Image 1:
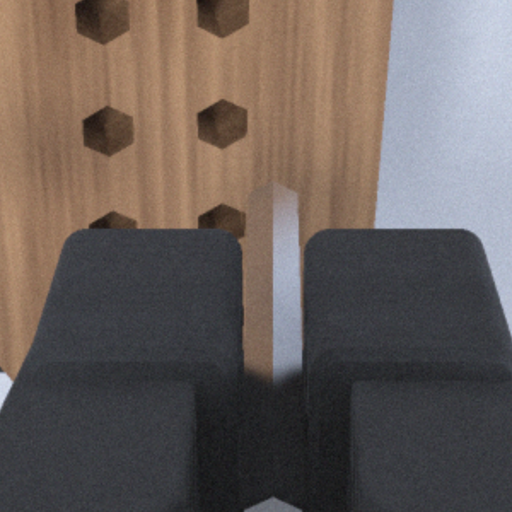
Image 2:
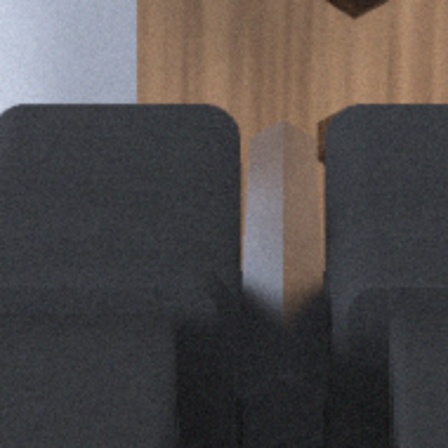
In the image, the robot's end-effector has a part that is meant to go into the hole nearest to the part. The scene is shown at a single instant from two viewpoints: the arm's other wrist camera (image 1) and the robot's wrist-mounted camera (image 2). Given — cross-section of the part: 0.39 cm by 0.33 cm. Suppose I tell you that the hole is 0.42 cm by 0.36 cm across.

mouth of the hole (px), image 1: (222, 124)
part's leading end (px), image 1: (273, 204)
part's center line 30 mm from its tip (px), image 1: (273, 471)
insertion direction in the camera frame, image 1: [-0.17, -0.66, 0.73]
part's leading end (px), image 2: (282, 155)
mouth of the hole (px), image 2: (349, 142)
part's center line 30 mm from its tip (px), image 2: (282, 378)
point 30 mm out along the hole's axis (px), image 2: (250, 270)
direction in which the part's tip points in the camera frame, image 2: [0.00, -0.39, 0.92]
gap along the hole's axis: 9 mm
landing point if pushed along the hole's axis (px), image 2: (311, 124)
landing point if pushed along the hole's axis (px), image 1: (251, 133)

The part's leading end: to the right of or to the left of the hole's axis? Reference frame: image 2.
left

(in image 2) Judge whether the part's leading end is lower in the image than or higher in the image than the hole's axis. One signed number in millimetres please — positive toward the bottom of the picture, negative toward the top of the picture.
-1

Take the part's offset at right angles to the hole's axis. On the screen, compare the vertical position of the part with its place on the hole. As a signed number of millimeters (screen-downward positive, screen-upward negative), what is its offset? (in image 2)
-1 mm

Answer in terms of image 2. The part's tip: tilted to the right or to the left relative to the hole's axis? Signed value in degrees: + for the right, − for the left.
-10

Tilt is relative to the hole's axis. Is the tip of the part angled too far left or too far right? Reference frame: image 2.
Too far left

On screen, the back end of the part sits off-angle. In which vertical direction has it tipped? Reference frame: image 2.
Down

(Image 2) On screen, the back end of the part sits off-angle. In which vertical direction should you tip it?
Up

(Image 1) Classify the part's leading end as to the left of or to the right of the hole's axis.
right

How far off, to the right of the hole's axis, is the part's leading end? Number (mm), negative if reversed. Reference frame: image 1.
2
